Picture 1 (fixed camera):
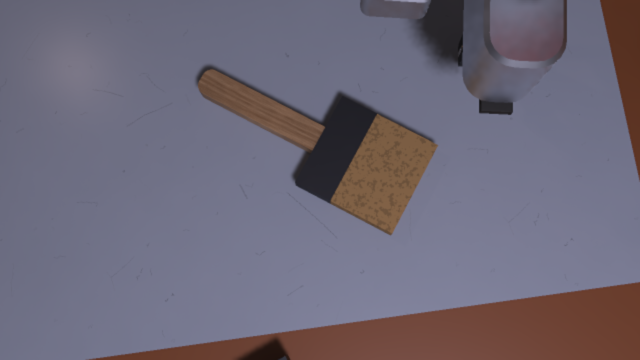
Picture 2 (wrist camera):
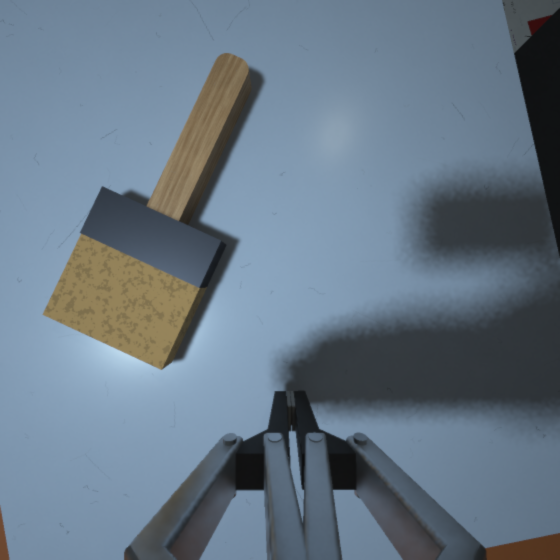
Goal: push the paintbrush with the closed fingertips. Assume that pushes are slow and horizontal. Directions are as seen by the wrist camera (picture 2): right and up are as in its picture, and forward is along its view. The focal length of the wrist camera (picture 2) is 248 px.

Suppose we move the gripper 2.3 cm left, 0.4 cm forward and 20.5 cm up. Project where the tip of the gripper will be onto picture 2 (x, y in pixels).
(246, 11)

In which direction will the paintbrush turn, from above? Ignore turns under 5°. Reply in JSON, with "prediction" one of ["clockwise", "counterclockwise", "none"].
{"prediction": "none"}
